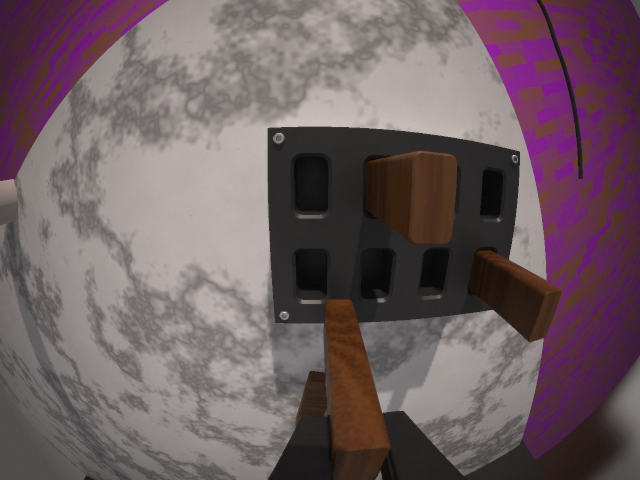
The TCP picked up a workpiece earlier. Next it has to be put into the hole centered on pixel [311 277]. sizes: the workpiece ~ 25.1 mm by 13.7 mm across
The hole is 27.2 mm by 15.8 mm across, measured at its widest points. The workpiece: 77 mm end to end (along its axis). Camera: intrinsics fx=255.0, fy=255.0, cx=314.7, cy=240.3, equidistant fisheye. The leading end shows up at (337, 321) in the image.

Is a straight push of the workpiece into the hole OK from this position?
Not yet. Move the workpiece 11 mm left and 20 mm toward the camera. Then guide it straight in.
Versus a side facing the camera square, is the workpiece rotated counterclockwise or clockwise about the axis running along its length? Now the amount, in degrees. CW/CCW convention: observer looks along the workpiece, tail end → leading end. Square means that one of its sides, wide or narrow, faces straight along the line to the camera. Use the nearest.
Clockwise, 9°
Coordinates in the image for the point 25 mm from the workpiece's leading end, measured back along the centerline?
(342, 353)
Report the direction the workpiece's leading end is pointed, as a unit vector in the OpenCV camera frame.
[0.00, -0.25, 0.97]
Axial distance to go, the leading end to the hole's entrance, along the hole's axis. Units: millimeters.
11 mm
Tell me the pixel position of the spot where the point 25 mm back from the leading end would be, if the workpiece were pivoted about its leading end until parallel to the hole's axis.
(342, 353)
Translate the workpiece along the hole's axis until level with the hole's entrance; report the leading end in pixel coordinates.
(336, 310)
